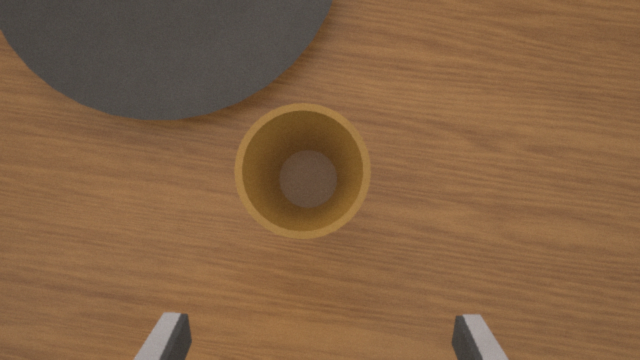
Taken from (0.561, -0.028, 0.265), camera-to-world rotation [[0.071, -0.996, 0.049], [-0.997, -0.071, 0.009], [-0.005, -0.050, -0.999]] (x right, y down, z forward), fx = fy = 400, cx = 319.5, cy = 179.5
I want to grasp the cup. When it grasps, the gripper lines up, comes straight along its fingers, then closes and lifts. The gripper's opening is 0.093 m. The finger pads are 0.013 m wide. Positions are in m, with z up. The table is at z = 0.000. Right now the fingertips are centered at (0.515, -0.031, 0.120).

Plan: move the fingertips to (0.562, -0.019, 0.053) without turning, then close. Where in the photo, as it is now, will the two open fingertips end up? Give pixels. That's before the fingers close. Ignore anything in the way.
(217, 195) and (393, 196)

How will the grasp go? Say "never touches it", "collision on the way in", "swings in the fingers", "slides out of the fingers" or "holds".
holds

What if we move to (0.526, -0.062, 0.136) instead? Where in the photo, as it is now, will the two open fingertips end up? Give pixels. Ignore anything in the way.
(273, 315) and (567, 317)

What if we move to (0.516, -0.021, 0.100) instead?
(182, 307) and (411, 308)
